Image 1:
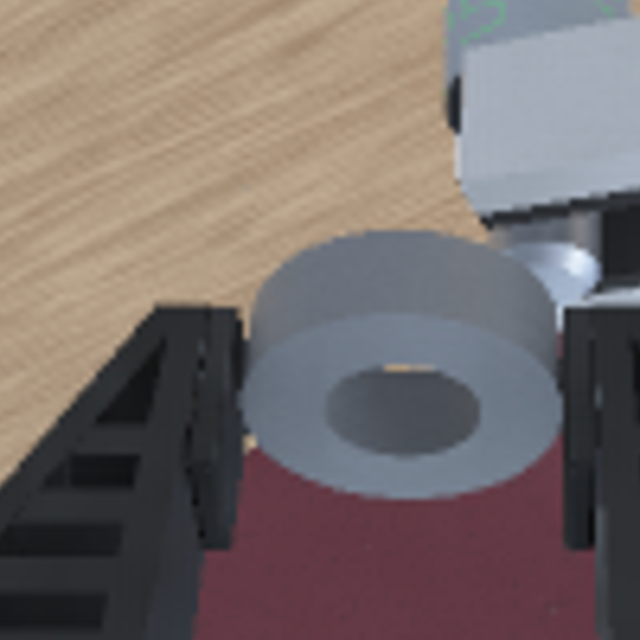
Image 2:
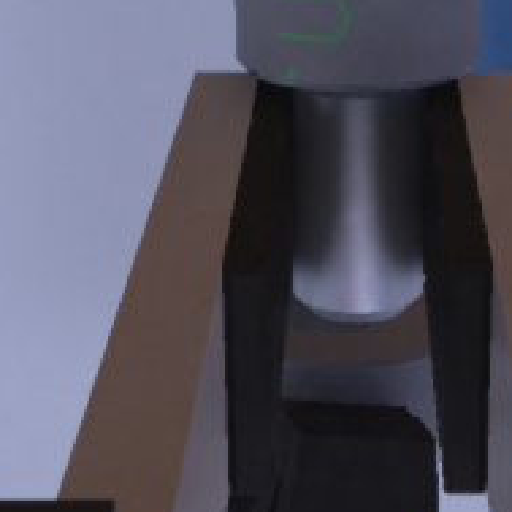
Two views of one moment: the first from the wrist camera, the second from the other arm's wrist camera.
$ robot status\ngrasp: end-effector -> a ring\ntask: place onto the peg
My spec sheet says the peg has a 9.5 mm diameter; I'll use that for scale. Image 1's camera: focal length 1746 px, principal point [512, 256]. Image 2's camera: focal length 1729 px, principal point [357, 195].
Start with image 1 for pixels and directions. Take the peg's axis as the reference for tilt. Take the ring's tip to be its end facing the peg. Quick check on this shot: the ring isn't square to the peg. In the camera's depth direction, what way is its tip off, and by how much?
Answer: Away from the camera, 6°
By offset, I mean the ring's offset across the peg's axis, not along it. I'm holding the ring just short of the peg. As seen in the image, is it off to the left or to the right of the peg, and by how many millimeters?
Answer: To the left, 11.0 mm
